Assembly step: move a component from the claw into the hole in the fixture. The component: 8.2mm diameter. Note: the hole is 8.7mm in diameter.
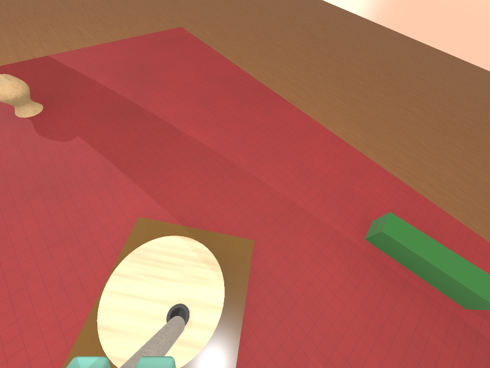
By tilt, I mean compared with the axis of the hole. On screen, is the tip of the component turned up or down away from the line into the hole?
up

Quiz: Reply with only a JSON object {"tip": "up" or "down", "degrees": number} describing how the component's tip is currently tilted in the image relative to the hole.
{"tip": "up", "degrees": 13}

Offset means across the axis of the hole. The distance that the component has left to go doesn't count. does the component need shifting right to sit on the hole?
no

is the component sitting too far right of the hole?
yes

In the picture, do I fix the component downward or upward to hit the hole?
Fix it upward in the picture.

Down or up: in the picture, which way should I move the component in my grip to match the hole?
up

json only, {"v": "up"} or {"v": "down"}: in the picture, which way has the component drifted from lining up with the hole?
{"v": "down"}

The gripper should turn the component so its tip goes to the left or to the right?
So the tip goes to the left.

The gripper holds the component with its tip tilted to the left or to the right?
The tip is tilted to the right.
